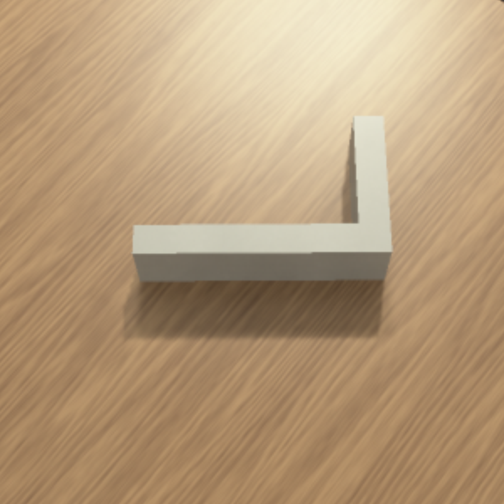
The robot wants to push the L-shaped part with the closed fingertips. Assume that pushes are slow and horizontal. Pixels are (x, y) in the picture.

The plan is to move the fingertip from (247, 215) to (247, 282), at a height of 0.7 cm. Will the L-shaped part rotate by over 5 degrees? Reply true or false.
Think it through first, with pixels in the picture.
In the picture, it goes mostly down.
The center of mass is at (297, 230). Projected to the push's height, it's at (297, 237).
The push's line passes left of the center of mass.
Pushing down, left of the center of mass, turns it counterclockwise.
Answer: true
